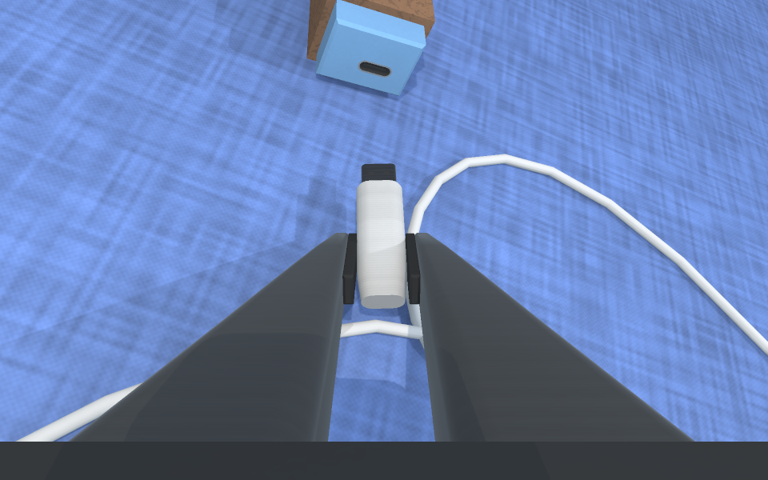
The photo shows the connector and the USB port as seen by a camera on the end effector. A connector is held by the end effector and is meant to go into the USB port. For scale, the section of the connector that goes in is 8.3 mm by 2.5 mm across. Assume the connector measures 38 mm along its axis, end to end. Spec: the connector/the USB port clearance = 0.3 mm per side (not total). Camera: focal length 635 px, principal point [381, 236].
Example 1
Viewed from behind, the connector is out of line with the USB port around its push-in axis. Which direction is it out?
Counterclockwise
